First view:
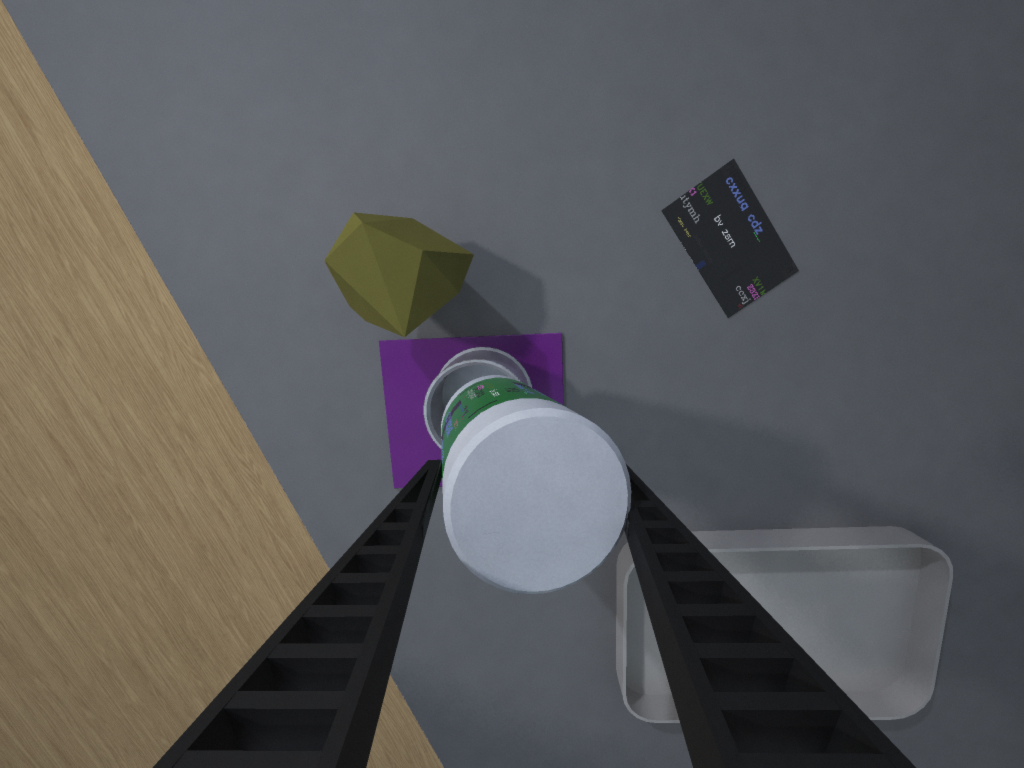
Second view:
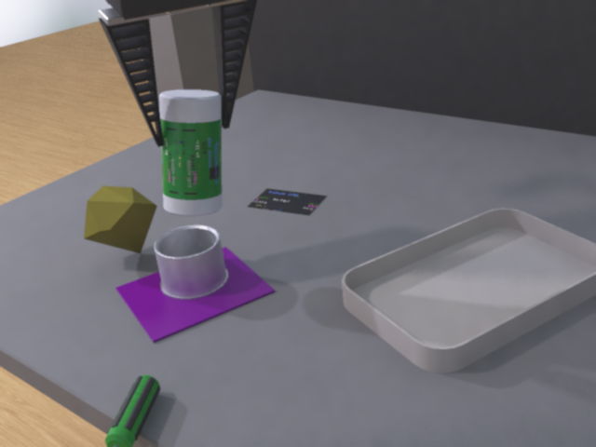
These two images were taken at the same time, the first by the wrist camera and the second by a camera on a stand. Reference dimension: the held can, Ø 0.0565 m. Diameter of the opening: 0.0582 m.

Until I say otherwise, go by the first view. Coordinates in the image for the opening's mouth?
(477, 412)
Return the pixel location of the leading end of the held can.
(494, 427)
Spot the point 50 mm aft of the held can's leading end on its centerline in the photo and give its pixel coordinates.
(509, 451)
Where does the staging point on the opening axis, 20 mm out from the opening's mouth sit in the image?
(473, 422)
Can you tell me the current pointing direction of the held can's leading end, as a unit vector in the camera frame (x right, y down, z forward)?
[-0.16, -0.11, 0.98]
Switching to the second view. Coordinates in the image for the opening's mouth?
(187, 240)
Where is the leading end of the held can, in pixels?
(193, 208)
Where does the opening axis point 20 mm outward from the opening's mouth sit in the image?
(183, 223)
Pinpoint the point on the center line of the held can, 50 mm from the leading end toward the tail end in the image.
(191, 158)
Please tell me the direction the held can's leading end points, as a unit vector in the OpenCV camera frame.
[-0.03, 0.95, 0.32]
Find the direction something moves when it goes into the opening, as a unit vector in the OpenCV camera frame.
[0.09, 0.88, 0.47]
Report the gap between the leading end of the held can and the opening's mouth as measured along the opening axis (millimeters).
32.2 mm
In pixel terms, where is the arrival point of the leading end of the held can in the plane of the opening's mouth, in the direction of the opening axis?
(198, 236)
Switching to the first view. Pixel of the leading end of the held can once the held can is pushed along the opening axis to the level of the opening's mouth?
(497, 411)
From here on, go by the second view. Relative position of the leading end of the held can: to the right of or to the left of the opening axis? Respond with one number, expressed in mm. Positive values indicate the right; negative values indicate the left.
11.7
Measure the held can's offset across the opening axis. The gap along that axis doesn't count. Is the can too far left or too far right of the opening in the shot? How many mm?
Right, 11.7 mm
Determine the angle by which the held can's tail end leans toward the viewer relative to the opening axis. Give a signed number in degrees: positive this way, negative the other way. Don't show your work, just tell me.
-8
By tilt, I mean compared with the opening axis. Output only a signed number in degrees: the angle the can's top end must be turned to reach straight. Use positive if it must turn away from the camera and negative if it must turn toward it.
-8
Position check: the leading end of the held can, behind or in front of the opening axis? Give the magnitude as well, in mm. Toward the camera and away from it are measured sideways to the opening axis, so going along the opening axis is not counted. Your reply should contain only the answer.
Behind, 4.1 mm
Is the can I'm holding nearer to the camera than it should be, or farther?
It's farther than it should be.
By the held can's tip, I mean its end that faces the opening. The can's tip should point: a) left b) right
b
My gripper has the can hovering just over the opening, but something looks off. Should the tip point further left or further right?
Further right.
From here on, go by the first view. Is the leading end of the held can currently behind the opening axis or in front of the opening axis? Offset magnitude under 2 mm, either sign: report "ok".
In front
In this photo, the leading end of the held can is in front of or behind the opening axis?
In front
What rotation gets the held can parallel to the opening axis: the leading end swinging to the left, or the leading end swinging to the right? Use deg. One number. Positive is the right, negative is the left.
9
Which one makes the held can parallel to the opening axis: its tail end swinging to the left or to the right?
Left
